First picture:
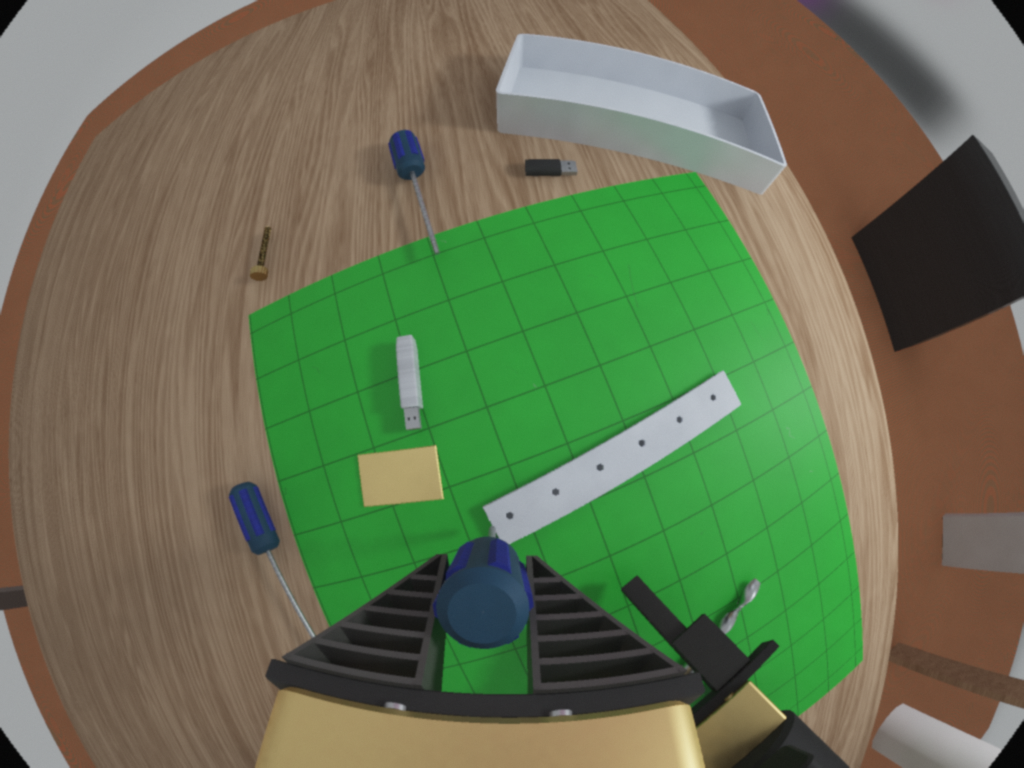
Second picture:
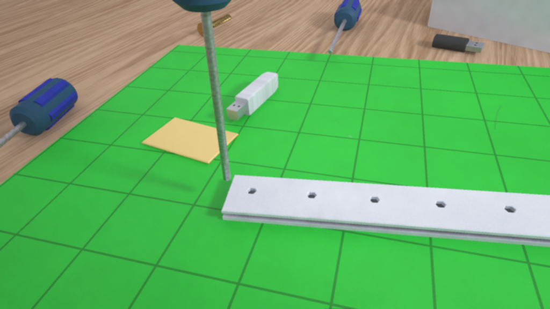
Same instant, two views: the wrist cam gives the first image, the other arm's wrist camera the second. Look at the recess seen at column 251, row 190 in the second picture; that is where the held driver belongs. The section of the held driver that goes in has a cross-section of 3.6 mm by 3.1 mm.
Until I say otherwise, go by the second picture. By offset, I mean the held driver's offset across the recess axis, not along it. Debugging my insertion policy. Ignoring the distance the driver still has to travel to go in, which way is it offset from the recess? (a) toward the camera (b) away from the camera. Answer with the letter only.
b

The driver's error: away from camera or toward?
Away from the camera.

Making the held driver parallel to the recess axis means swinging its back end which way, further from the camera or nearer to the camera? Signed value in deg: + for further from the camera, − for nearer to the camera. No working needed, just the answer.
1

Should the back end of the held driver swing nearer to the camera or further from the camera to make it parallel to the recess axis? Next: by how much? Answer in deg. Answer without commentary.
further, 1°

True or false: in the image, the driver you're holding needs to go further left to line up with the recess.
False

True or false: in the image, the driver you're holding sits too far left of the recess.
True

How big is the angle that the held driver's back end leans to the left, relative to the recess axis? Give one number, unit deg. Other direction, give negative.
-1

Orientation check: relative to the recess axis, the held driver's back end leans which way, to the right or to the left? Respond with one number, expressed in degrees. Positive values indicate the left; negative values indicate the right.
-1
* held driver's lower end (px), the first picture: (492, 528)
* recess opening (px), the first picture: (509, 515)
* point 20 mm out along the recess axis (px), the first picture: (509, 521)
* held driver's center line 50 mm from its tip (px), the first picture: (490, 548)
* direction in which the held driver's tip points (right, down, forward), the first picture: [-0.02, 0.22, 0.98]
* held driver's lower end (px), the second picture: (227, 178)
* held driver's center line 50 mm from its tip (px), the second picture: (214, 79)
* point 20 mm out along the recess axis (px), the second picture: (247, 157)
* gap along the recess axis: 7.4 mm
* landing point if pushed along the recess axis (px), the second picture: (229, 190)
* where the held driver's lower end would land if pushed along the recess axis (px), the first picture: (493, 526)

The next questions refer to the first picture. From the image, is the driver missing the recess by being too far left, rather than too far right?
Yes
